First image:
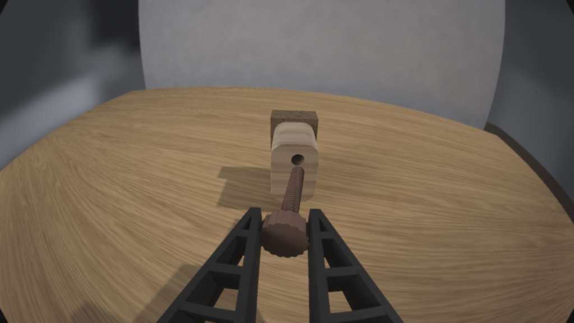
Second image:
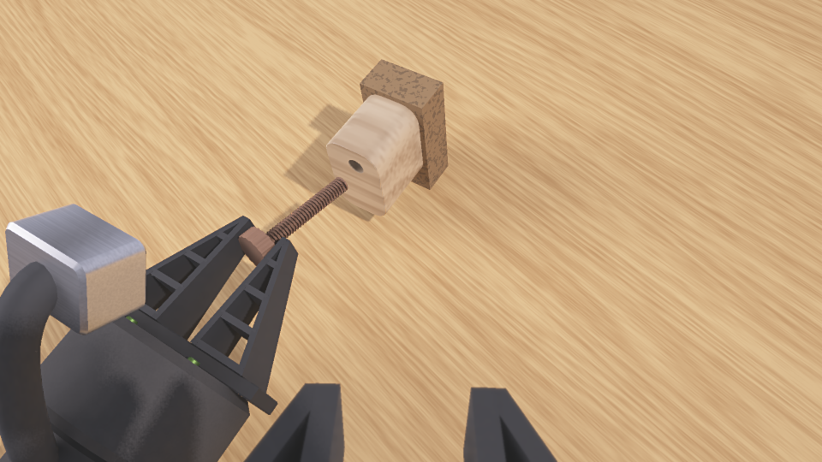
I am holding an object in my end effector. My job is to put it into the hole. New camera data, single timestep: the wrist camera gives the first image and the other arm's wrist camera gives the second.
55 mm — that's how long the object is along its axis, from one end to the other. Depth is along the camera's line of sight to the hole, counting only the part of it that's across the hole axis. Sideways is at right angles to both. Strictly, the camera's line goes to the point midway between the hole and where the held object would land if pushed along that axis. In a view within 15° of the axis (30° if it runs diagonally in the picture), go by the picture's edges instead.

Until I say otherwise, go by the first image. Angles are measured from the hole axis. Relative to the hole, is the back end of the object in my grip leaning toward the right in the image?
No

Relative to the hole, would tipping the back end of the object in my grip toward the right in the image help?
Yes

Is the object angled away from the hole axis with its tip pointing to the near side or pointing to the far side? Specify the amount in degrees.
8° to the far side

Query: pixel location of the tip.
[298, 171]

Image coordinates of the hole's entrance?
[298, 160]

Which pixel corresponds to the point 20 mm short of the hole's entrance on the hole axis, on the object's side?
[299, 179]

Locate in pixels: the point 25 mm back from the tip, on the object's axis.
[293, 195]

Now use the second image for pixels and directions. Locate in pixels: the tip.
[342, 183]

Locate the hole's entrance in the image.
[356, 166]

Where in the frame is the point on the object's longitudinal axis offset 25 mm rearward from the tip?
[304, 213]

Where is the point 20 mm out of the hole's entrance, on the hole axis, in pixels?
[331, 195]

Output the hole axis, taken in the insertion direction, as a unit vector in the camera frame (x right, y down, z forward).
[0.53, -0.73, 0.43]

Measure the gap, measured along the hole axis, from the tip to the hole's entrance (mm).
11

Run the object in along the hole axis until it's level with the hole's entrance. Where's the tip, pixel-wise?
[355, 167]

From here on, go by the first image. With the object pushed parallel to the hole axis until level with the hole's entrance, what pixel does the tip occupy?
[297, 161]

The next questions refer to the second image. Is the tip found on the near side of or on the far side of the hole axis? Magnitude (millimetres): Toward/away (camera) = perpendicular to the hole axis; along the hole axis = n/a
1 mm to the far side
